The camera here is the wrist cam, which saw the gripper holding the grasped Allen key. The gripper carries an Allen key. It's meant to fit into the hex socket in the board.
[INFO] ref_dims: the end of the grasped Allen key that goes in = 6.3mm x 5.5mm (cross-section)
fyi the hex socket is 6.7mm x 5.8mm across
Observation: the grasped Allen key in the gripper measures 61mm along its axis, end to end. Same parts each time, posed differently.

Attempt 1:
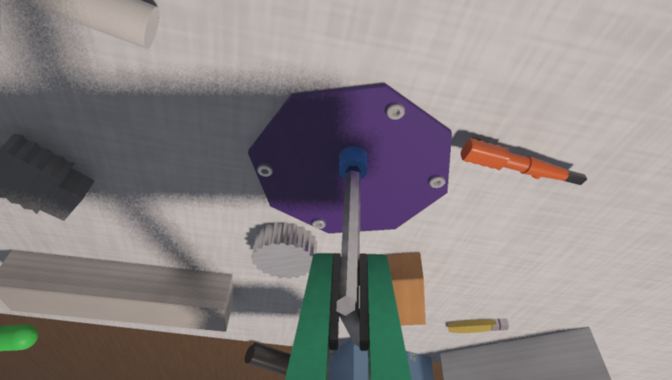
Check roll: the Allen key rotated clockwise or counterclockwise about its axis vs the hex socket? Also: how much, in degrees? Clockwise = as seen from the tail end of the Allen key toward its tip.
Clockwise, 16 degrees
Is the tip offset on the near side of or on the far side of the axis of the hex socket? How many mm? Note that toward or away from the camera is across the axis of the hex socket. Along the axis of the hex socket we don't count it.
0 mm
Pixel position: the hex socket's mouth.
(353, 171)
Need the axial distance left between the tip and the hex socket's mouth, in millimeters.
2 mm

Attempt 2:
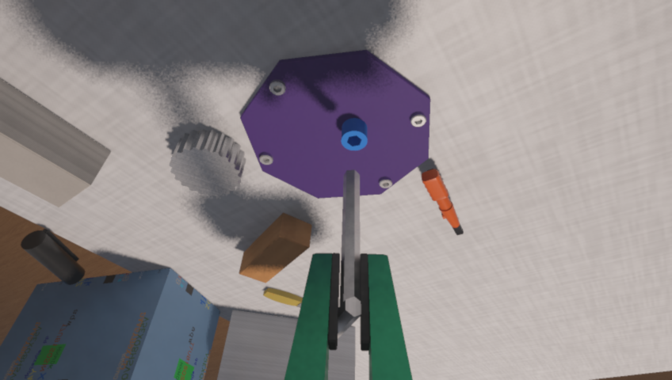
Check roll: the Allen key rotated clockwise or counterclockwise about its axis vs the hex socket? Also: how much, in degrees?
Clockwise, 7 degrees
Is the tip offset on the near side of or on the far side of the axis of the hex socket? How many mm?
Near side, 2 mm
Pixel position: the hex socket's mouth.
(354, 141)
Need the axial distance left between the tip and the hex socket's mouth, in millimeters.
22 mm

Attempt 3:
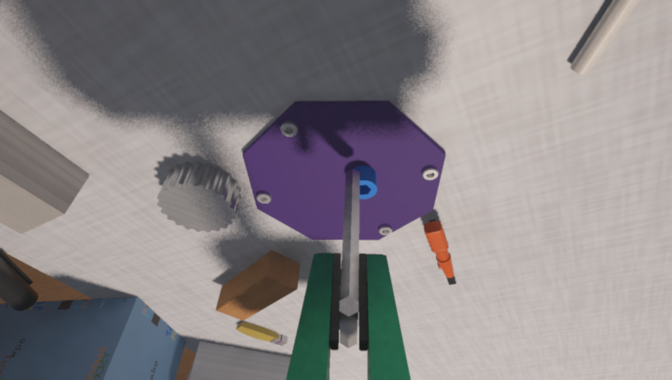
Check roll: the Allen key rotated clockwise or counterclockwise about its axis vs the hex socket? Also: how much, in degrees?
Counterclockwise, 22 degrees
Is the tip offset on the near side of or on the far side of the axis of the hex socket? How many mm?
Near side, 10 mm
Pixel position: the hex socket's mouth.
(363, 189)
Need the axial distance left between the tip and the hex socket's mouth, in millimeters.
0 mm

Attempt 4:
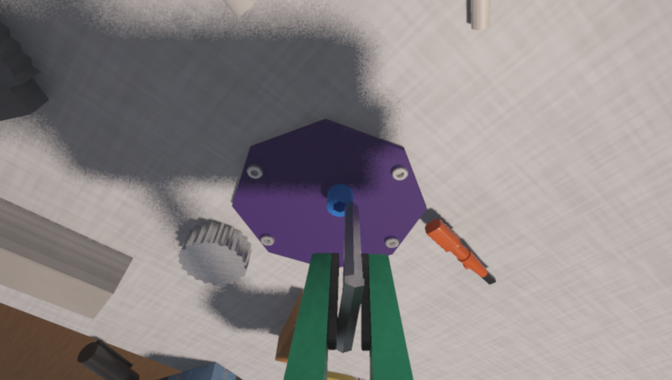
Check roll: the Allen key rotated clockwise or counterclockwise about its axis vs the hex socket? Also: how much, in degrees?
Clockwise, 8 degrees
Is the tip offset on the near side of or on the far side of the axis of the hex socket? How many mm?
Near side, 2 mm
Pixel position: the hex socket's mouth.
(339, 206)
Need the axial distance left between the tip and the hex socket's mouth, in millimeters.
3 mm

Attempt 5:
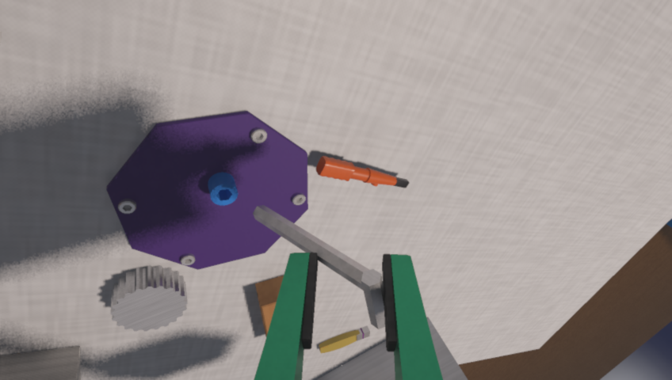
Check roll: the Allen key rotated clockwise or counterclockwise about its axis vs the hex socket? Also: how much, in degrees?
Clockwise, 12 degrees
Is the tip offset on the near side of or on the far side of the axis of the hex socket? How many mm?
Near side, 3 mm
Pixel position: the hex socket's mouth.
(224, 194)
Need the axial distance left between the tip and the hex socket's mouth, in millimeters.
19 mm

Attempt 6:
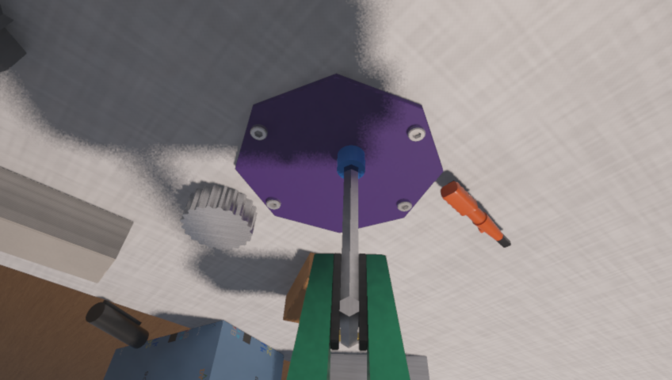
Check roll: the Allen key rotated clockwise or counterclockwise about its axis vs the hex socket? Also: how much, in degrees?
0 degrees
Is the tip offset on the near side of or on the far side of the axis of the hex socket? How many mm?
0 mm
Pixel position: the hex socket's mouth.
(351, 170)
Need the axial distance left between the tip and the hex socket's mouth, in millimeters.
2 mm
